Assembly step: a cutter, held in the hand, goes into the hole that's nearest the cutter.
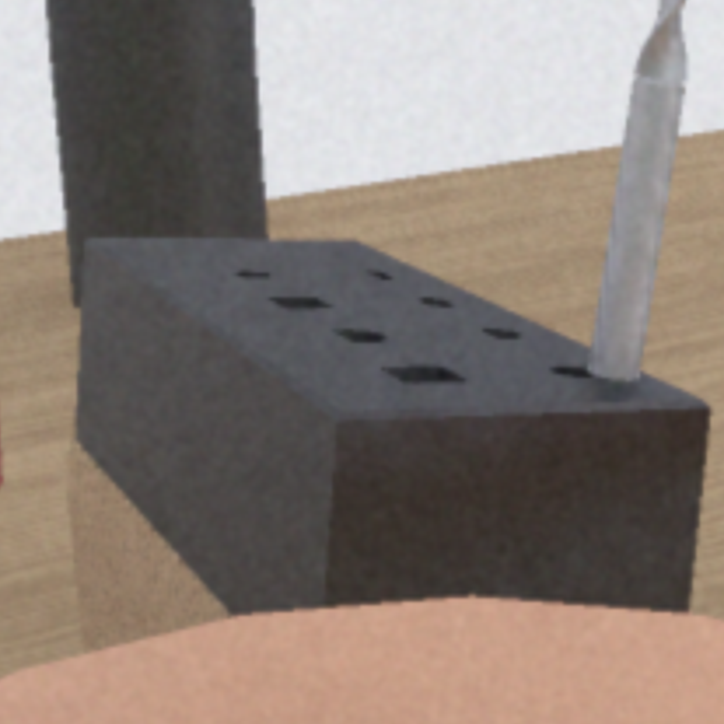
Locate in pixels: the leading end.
(612, 378)
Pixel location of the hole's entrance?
(576, 370)
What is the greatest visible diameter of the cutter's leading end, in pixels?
41 px
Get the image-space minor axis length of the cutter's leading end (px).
9 px
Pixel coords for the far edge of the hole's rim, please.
(576, 365)
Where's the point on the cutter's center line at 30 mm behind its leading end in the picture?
(657, 96)
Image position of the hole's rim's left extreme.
(549, 368)
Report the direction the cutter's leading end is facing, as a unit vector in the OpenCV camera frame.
[-0.14, 0.97, 0.18]
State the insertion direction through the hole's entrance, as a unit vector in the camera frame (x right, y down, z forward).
[-0.08, 0.98, 0.17]
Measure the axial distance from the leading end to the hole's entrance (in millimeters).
0.3 mm
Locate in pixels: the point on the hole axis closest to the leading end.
(576, 368)
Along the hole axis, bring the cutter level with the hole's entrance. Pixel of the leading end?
(612, 381)
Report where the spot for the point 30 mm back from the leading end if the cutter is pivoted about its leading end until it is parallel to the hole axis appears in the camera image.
(640, 94)
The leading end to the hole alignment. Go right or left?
left
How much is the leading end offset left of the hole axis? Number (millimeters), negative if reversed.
-3.9
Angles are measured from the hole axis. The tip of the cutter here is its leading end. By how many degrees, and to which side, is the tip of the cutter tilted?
3° to the left
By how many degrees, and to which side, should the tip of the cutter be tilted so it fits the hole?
3° to the right
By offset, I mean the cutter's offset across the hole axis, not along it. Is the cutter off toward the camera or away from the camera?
toward the camera
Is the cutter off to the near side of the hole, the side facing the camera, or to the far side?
near
